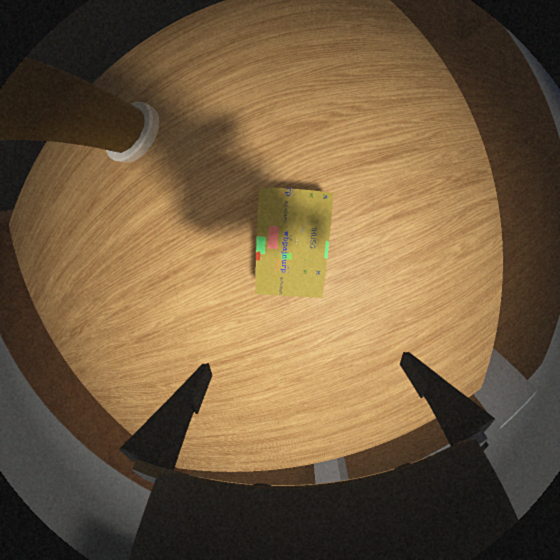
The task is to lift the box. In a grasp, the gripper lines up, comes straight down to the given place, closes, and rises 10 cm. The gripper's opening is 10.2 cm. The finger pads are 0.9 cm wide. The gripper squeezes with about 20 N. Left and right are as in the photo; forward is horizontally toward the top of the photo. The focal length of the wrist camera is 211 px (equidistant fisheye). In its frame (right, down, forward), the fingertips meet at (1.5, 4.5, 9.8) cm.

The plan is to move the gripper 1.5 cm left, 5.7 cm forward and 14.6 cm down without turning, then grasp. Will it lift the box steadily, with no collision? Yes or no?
Yes
